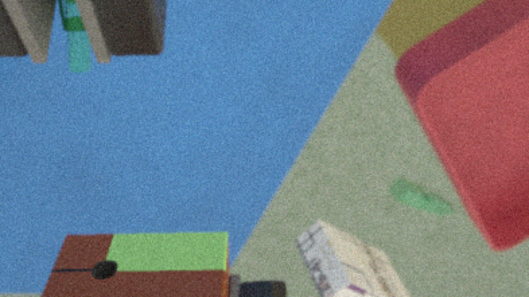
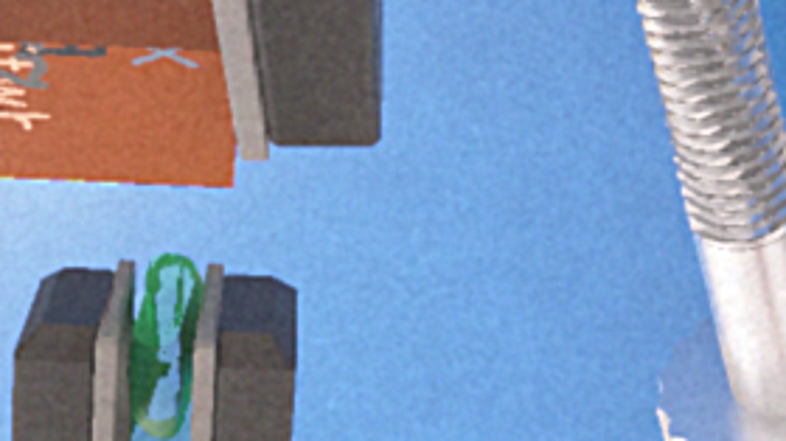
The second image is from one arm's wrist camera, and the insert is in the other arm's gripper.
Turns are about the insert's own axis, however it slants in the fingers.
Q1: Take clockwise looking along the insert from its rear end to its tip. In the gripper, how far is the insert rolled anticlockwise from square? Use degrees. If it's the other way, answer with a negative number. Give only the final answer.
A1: +12

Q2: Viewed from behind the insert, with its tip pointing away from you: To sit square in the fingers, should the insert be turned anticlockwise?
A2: No
